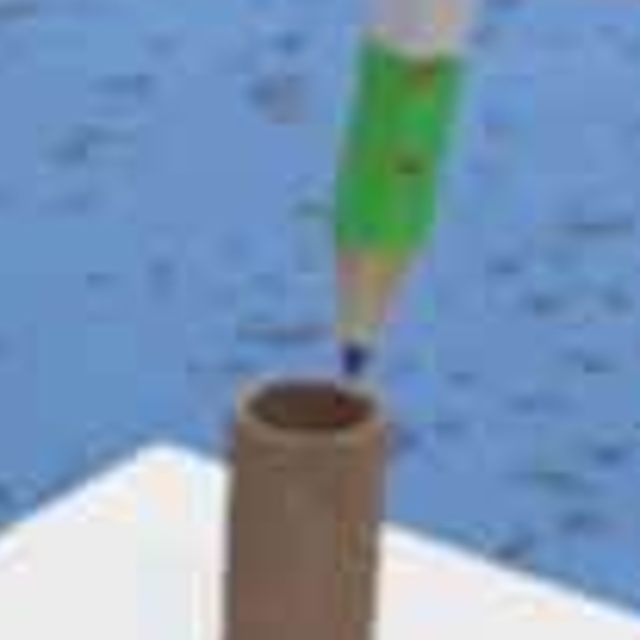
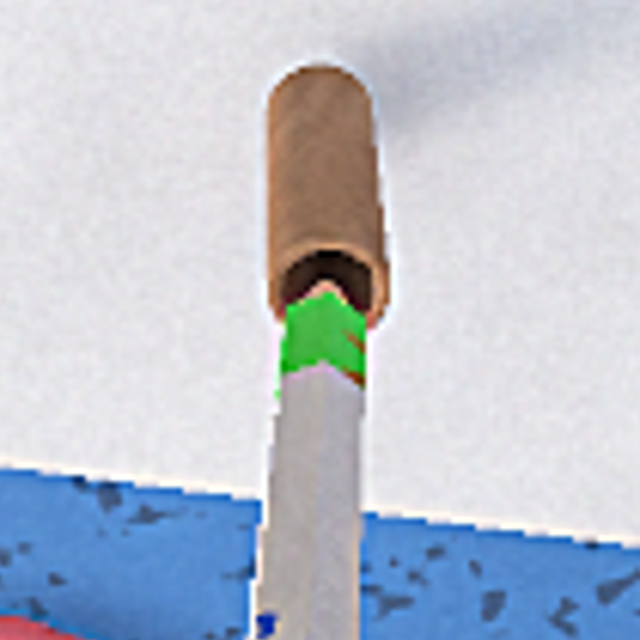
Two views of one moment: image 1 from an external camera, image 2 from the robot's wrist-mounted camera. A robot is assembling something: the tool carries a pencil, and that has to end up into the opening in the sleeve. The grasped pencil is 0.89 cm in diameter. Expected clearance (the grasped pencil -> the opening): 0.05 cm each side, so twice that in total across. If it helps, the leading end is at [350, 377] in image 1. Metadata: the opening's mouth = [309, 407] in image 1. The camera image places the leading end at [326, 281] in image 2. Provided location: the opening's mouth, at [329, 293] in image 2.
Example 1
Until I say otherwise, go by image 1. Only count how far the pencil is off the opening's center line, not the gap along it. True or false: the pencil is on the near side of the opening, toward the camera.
True
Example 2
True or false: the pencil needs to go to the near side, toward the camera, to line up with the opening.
False
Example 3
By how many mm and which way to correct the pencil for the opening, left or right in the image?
3.1 mm left
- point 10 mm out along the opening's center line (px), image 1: [315, 293]
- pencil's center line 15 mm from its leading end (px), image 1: [384, 203]
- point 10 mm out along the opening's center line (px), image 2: [332, 342]
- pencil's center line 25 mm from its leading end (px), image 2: [319, 387]
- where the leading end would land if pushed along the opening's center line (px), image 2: [325, 265]
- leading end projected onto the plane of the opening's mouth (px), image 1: [348, 415]
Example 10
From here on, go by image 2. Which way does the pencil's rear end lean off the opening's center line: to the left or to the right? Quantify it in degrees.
3° left
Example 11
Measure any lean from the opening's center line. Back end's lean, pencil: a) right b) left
b
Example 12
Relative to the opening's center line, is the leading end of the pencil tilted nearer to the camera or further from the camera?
further
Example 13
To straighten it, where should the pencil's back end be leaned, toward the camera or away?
It should be leaned away from the camera.
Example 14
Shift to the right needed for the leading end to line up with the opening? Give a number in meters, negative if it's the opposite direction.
0.0002
